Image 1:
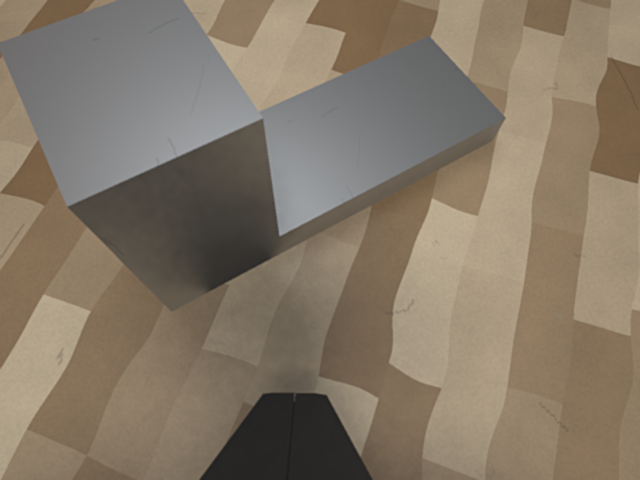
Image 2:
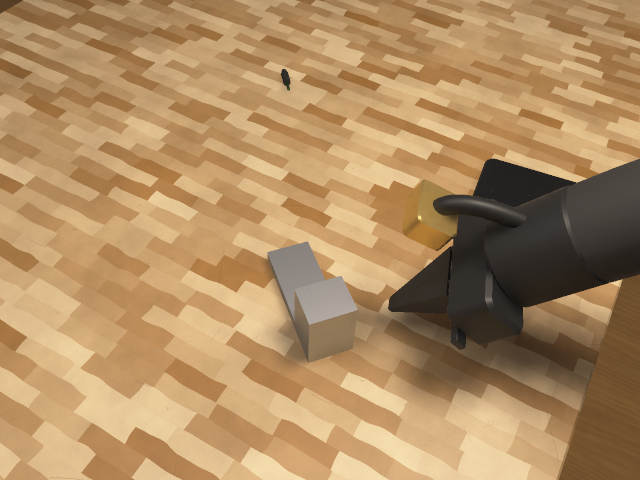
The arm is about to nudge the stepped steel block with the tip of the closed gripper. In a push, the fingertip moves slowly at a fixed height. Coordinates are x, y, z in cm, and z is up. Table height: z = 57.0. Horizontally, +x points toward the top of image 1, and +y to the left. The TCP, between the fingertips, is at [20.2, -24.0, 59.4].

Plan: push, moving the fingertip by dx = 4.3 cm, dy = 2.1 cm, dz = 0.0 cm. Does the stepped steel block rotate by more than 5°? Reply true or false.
true

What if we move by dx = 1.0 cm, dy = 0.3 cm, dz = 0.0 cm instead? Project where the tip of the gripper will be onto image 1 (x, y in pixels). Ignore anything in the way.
[283, 353]

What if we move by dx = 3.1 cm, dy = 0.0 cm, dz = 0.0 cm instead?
[297, 262]

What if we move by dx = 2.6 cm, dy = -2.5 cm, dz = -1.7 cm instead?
[389, 305]

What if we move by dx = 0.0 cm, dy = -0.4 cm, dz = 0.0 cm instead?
[315, 399]
